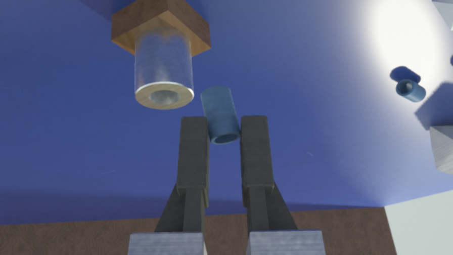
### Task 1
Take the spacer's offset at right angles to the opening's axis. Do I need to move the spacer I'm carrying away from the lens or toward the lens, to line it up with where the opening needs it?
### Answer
I need to move it away from the lens.
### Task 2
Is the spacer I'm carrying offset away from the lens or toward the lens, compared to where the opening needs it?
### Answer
It's offset toward the lens.
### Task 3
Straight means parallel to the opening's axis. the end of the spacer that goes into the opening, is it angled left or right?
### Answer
left
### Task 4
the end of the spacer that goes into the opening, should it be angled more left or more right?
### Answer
right
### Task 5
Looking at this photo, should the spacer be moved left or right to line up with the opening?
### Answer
It should be moved left.
